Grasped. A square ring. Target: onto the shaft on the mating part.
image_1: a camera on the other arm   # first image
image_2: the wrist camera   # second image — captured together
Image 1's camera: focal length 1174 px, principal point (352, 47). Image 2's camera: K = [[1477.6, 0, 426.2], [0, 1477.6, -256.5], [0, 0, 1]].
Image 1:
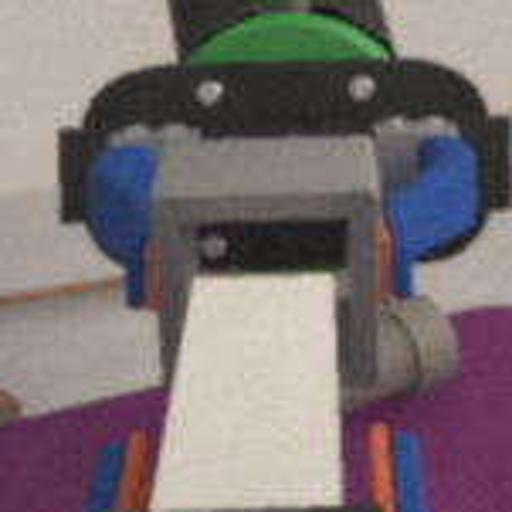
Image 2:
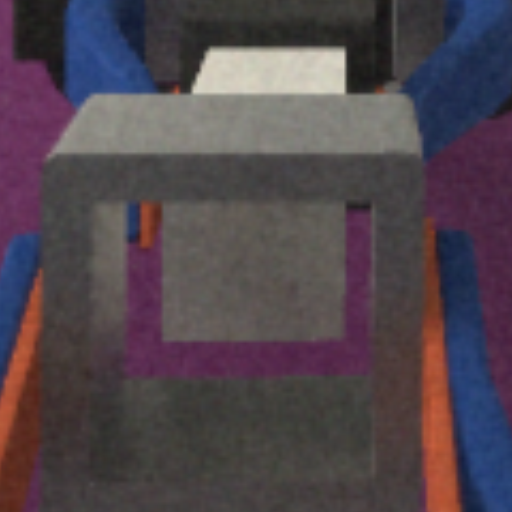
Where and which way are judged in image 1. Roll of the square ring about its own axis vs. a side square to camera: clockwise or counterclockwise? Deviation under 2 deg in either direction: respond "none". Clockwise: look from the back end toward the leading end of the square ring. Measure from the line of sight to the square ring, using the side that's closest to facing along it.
Clockwise
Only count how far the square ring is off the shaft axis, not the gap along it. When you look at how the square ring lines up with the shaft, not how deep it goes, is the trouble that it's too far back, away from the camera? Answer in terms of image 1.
No
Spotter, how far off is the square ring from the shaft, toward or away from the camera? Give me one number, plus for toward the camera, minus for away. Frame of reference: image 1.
+1.9 mm
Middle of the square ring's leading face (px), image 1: (268, 295)
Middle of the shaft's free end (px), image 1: (266, 337)
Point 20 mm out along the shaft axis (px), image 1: (271, 258)
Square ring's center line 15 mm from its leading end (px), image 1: (271, 240)
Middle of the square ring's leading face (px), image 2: (248, 256)
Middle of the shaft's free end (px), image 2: (254, 250)
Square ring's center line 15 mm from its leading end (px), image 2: (235, 329)
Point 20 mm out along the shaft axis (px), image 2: (237, 345)
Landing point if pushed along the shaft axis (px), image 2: (253, 229)
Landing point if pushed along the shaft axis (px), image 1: (266, 323)
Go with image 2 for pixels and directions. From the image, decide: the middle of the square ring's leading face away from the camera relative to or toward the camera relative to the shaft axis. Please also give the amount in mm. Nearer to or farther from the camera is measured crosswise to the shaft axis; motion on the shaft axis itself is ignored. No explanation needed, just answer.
Toward, 1.9 mm
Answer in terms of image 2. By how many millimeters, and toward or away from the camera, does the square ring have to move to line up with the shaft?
1.9 mm away from the camera.
